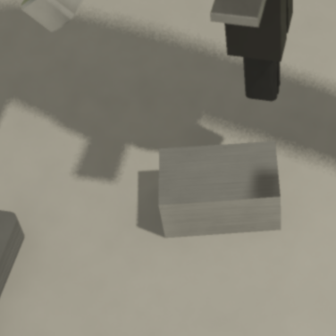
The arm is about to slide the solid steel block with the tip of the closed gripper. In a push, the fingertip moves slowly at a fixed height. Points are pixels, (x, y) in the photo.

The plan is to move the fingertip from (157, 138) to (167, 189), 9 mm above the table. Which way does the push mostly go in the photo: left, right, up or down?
down

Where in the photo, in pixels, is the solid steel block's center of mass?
(220, 189)

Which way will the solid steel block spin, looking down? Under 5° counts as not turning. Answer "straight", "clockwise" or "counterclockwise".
counterclockwise
